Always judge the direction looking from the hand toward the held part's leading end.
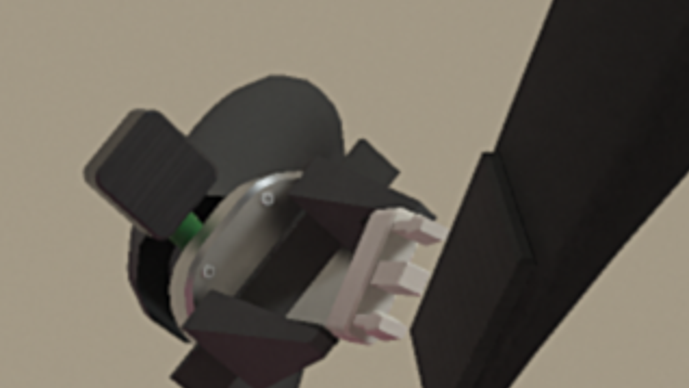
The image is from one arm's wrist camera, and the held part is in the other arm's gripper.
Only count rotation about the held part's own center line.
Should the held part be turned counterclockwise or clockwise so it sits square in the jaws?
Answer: Counterclockwise
